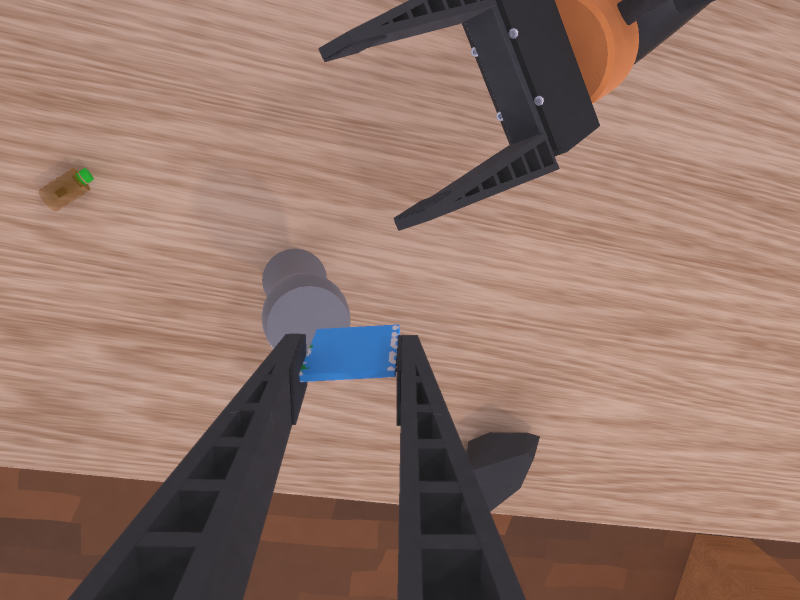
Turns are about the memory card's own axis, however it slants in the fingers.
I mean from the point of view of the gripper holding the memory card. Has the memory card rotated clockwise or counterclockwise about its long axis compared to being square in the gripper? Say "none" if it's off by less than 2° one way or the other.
counterclockwise
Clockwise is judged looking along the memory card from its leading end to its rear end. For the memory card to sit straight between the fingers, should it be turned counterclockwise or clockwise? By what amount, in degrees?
counterclockwise, 5°
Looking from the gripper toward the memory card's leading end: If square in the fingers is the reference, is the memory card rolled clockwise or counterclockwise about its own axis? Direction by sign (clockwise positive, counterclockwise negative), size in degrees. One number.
-5
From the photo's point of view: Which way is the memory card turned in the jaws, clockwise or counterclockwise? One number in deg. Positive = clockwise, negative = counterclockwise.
-5
